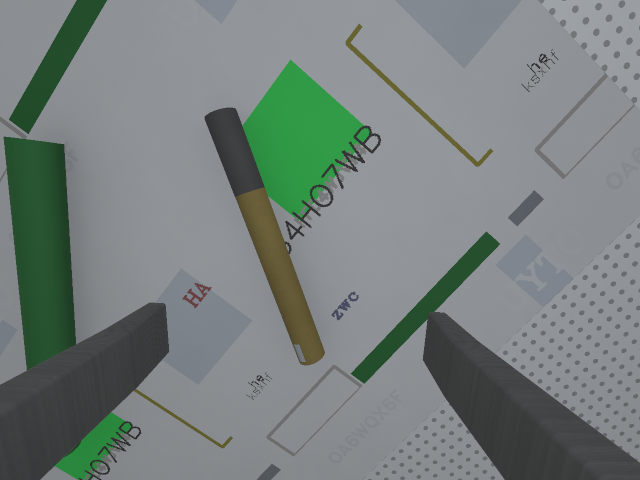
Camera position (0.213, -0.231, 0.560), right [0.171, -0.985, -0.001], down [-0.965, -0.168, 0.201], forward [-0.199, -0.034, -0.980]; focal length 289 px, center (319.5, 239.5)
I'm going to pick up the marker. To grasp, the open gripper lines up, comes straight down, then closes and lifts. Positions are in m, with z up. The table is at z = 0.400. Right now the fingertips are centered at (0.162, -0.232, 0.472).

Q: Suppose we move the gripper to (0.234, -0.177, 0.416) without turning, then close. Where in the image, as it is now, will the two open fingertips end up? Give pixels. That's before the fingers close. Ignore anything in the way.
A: (123, 112) and (306, 118)

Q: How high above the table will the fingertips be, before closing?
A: 0.016 m

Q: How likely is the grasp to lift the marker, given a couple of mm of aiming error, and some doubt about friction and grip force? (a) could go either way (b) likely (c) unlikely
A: c
